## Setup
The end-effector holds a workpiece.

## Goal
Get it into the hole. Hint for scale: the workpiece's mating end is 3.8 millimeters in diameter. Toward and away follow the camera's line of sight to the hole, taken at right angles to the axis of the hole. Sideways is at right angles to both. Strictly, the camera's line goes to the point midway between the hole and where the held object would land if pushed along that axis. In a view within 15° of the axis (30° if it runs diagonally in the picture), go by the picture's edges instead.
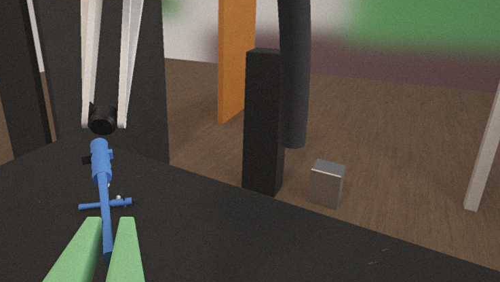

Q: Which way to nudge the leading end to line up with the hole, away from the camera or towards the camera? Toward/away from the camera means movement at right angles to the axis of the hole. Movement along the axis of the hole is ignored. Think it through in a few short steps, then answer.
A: Leading end at (98, 139), hole at (99, 123)
Gap along the axis ≈ 29.4 mm
Pushed straight in, it lands at (109, 114)
Its miss has a component of 12.1 px towards the camera
Scale that way ≈ 1.27 px/mm
Offset = 12.1 / 1.27 = 9.5 mm
Final answer: away

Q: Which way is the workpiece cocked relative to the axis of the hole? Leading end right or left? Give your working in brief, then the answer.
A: Leading end at (98, 139)
50 mm back along its center line: (104, 204)
If it were straight, that would be at (71, 202)
The difference has a component of 31.3 px right
At about 2.25 px/mm, that's 31.3 / 2.25 = 13.9 mm
Its back end leans asin(13.9 / 50) = 16° that way, so its leading end points left
Final answer: left

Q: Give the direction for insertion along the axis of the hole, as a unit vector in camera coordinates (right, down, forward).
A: [0.00, -0.46, 0.89]

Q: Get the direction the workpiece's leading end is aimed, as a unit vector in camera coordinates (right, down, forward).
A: [-0.28, -0.50, 0.82]

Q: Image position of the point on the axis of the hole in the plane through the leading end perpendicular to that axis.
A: (87, 149)
